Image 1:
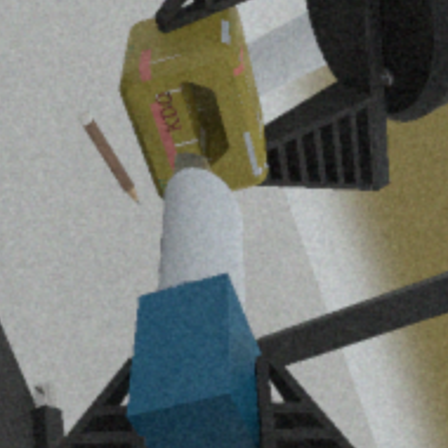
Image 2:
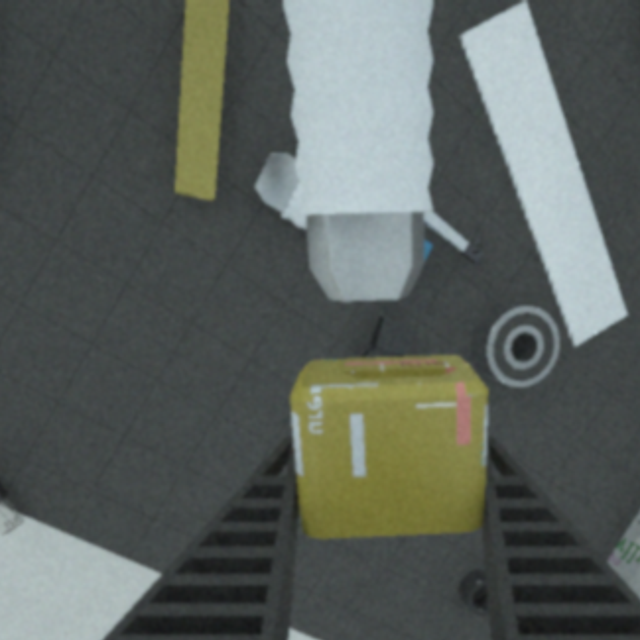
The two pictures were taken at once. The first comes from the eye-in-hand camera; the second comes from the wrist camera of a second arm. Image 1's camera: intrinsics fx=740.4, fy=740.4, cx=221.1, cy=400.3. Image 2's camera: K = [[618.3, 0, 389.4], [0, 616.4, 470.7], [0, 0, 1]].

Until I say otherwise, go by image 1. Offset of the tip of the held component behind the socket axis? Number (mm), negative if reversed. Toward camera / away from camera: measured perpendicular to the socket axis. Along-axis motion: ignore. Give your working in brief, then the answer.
Image 1: tip at x=204, y=177, socket at x=207, y=123
Image 2: tip at x=369, y=298, socket at x=401, y=373
Let g be the gap along the axis, d the offset away from image 1's camera, and s the offset to the right in image 1
s ≈ -0.7 mm
In image 1 it looks 13.6 mm out along the axis: 0.47 g + 0.88 d = 13.6
In image 2 it looks 16.1 mm out along the axis: 0.98 g + 0.05 d - 0.21 s = 16.1
Solving: g = 15.9 mm, d = 6.9 mm
So: 6.9
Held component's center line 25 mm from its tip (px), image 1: x=203, y=234
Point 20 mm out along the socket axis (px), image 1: x=206, y=163
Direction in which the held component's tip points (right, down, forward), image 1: [-0.01, -0.75, 0.66]
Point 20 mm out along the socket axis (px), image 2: x=399, y=279
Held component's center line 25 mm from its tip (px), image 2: x=364, y=171
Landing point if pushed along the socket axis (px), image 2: x=372, y=371
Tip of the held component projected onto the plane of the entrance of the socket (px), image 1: x=204, y=146
